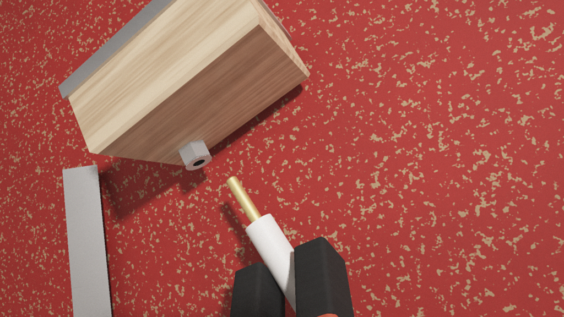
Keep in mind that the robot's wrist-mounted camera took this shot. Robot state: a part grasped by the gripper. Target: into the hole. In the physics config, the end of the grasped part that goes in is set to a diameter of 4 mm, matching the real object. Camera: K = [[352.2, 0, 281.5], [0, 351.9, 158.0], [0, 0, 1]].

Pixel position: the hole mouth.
(198, 162)
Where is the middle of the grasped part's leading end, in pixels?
(230, 178)
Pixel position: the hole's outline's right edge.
(204, 160)
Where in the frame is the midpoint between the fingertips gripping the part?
(289, 266)
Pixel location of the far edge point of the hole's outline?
(200, 164)
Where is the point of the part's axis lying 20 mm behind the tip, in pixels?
(261, 227)
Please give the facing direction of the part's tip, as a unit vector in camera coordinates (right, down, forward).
[-0.55, -0.78, 0.30]
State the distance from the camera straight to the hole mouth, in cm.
13.0 cm
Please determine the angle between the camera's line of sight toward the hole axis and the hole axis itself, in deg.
68
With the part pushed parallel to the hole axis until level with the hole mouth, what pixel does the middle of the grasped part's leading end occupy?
(215, 149)
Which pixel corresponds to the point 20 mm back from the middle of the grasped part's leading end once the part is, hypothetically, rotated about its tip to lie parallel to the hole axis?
(257, 230)
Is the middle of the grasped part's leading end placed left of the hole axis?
no
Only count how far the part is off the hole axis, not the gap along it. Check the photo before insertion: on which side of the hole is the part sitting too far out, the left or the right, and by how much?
The right, 7.3 mm
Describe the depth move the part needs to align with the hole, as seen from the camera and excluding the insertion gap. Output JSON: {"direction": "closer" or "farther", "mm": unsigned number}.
{"direction": "farther", "mm": 4.8}
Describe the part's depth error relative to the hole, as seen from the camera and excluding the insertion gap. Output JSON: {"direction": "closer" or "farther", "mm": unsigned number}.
{"direction": "closer", "mm": 4.8}
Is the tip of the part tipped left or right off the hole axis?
left
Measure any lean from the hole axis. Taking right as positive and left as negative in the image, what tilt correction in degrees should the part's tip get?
5°
